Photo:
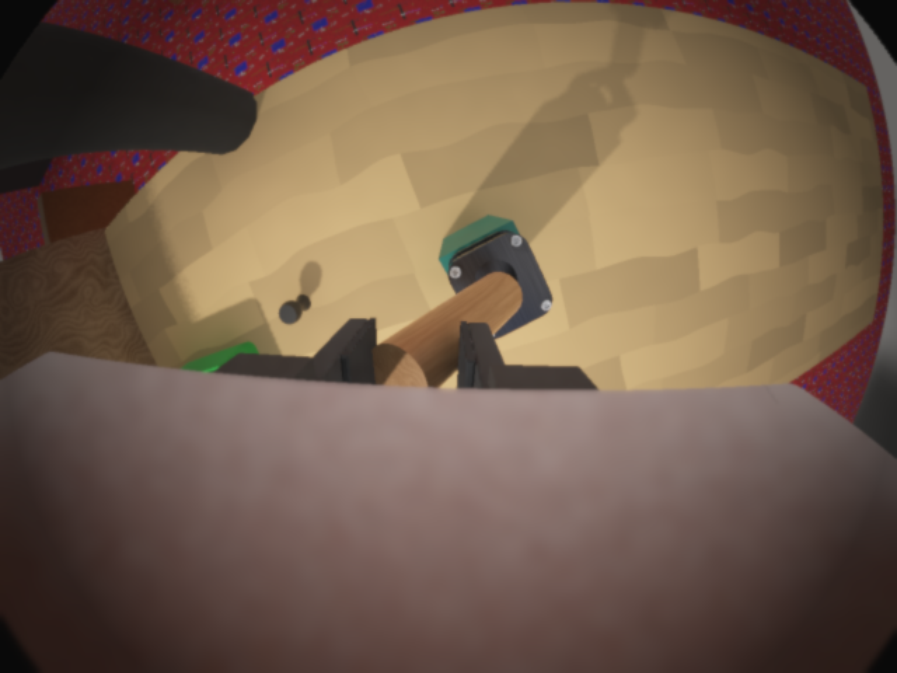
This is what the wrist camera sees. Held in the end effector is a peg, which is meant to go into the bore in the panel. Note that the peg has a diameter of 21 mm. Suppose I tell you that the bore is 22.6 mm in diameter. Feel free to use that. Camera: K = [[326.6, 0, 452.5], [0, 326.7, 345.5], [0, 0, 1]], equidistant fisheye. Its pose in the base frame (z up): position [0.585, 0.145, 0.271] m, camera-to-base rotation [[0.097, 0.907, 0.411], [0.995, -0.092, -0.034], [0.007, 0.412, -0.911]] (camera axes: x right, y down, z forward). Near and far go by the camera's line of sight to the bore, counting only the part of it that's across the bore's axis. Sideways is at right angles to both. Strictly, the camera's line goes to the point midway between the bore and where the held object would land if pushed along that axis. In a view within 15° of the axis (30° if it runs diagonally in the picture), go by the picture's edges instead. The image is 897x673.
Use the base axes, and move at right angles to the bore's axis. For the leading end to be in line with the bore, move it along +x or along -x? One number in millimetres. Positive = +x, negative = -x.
-0.5
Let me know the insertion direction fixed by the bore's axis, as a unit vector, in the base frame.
[0.00, 0.00, -1.00]
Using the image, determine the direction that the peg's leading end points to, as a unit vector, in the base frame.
[-0.04, 0.52, -0.86]
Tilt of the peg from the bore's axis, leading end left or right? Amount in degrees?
29° right
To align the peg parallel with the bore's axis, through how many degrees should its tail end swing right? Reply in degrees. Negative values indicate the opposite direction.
29
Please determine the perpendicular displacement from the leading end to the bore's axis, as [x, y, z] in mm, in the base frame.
[-0.5, 1.5, 0.0]
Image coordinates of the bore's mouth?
x=496, y=280
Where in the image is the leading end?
x=500, y=294
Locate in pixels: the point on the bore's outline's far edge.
x=506, y=298
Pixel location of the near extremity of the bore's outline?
x=485, y=262
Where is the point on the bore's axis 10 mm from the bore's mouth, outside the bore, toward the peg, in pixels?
x=499, y=285
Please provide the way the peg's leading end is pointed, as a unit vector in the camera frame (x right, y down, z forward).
[0.50, -0.43, 0.75]
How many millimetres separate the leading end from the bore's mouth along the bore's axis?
Hard to tell from this far: about 20 to 38 mm. A closer look would settle it.
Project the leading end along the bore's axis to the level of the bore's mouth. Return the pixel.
x=493, y=282
